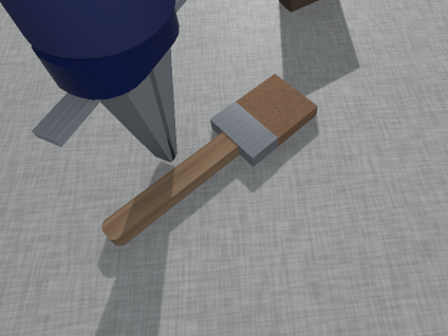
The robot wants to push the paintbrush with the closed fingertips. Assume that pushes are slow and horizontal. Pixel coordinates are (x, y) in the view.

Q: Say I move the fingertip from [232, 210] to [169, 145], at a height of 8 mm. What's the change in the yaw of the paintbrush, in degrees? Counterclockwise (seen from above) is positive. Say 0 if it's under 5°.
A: -31
